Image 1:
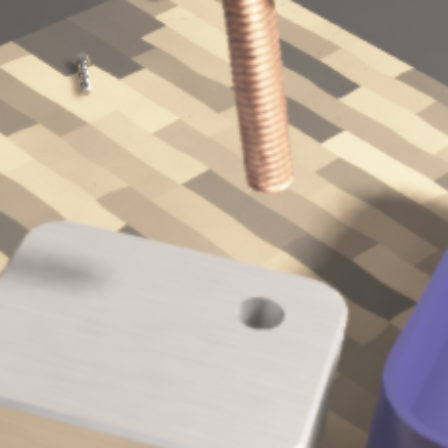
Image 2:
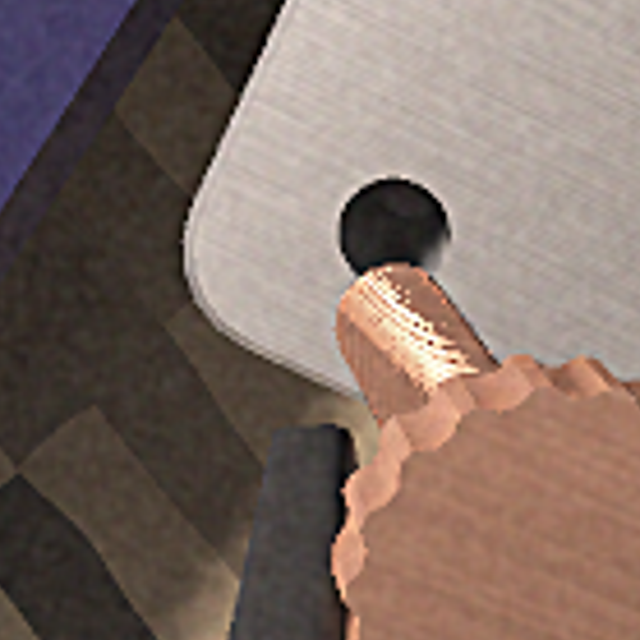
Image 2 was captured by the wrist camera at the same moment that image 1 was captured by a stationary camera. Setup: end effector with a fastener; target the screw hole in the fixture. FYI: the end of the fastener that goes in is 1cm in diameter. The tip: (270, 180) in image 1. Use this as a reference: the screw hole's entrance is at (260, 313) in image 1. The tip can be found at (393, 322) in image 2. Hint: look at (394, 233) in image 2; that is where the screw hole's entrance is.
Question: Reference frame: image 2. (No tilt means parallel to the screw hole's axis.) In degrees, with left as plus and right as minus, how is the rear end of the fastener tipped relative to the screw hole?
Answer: -12°
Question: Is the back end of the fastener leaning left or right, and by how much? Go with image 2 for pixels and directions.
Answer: Right, 12°
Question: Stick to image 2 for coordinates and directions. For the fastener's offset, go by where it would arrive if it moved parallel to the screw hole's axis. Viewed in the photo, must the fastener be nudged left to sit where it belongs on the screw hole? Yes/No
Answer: Yes
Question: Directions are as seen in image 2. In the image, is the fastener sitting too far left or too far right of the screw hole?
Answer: Right
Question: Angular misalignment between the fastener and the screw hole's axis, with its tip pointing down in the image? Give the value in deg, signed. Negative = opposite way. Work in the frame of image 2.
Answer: -1
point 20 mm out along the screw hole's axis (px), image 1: (269, 244)
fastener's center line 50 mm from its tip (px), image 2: (523, 532)
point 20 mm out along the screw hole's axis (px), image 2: (381, 279)
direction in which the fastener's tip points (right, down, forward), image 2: [-0.22, -0.31, 0.92]
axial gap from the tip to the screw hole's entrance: 37.6 mm
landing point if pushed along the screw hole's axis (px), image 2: (414, 230)
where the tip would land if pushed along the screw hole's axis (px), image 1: (251, 315)
